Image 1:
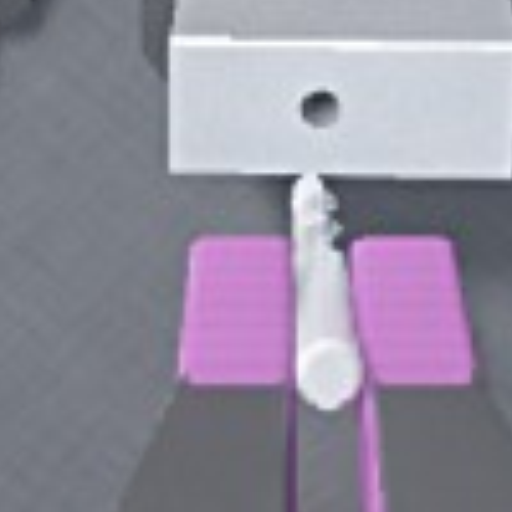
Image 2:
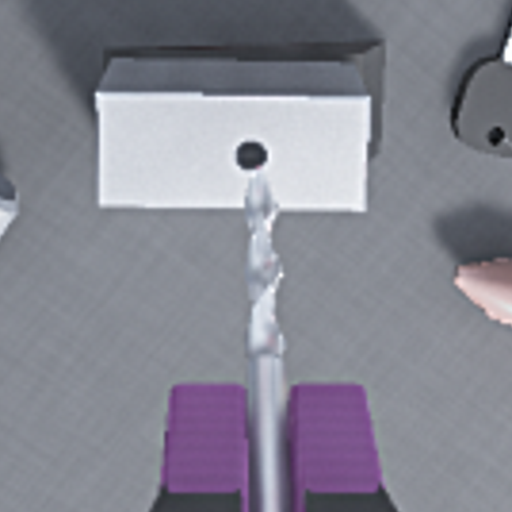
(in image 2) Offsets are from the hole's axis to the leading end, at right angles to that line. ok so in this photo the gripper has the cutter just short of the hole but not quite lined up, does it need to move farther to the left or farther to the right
farther to the left

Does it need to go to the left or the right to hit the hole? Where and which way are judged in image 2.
left

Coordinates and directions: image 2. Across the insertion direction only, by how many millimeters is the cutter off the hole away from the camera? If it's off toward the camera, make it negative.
-1.7 mm

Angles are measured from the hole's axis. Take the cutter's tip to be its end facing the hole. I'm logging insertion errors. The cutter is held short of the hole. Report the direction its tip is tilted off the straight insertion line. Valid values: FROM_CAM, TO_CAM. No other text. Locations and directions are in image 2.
TO_CAM

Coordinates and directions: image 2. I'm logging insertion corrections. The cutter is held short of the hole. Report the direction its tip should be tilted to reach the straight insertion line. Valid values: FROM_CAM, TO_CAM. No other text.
FROM_CAM
